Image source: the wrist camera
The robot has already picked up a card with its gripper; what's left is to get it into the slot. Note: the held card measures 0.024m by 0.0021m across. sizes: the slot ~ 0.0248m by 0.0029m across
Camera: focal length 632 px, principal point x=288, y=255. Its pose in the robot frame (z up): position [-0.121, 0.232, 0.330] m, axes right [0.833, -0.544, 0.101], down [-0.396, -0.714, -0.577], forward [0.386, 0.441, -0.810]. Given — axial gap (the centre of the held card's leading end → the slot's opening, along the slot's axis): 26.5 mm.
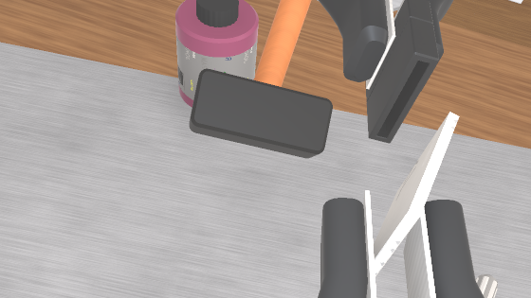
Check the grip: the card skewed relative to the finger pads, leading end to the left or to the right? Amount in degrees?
21° right
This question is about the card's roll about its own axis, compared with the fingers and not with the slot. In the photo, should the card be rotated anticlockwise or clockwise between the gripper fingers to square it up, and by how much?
It should be rotated 19° anticlockwise between the fingers.
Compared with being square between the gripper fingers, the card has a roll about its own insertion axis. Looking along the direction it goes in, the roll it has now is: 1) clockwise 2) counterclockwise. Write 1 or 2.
1
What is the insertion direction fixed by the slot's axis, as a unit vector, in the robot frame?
[0.58, 0.82, 0.00]
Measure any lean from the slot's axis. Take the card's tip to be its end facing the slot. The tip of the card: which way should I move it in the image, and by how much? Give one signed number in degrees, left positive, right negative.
18°
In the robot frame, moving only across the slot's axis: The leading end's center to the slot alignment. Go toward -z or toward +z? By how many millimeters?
8.4 mm -z
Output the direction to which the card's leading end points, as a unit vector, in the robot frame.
[0.83, 0.55, -0.10]
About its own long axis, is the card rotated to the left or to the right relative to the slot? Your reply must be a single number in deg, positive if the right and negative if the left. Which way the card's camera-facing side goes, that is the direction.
1
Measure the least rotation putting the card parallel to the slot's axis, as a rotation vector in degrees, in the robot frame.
[5, -3, 21]
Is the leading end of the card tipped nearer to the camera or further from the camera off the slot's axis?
further
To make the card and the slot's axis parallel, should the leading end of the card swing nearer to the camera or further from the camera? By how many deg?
13° nearer
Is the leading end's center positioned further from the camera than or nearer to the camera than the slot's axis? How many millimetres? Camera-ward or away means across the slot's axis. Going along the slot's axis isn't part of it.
7.5 mm nearer
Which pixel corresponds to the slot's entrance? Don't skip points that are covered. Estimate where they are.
x=401, y=102
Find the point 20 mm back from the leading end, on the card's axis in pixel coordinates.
x=401, y=214
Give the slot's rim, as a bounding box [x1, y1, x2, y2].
[376, 60, 429, 138]
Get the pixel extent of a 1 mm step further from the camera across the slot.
3.1
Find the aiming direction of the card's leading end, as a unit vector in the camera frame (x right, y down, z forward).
[0.38, -0.66, 0.65]
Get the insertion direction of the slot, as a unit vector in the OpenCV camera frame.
[0.04, -0.81, 0.58]
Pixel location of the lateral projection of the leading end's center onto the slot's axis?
x=409, y=182
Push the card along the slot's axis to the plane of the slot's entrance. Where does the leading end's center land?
x=416, y=75
